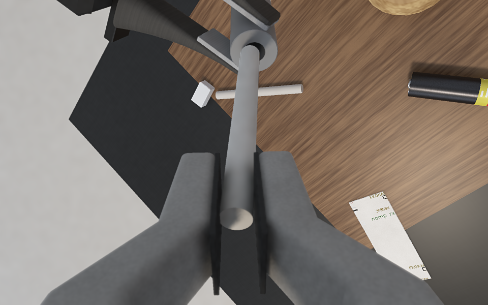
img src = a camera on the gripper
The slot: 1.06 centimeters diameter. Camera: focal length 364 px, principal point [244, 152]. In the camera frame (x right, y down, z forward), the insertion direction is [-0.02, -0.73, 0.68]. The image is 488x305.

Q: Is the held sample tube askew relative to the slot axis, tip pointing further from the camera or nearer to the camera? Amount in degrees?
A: 7° further
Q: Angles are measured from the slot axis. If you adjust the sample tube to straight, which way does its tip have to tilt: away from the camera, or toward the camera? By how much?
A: Toward the camera, 7 degrees
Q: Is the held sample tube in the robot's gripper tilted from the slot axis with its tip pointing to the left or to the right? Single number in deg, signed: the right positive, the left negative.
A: 3
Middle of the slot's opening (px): [254, 52]
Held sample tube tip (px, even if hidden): [250, 53]
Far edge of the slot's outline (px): [254, 62]
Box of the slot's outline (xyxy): [242, 42, 265, 62]
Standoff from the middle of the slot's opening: 2.3 mm
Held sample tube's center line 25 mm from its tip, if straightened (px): [251, 86]
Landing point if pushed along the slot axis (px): [250, 50]
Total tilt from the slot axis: 8°
